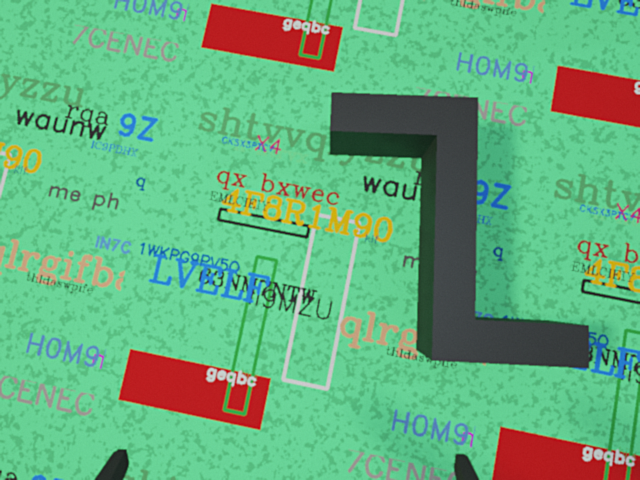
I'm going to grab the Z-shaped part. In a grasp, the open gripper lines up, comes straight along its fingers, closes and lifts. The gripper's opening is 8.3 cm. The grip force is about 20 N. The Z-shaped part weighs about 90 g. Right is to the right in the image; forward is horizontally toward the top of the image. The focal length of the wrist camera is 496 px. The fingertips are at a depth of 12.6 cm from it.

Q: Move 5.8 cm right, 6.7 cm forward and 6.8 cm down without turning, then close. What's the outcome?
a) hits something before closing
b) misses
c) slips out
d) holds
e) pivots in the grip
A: d

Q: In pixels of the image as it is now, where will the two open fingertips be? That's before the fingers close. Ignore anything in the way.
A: (345, 228) and (552, 229)
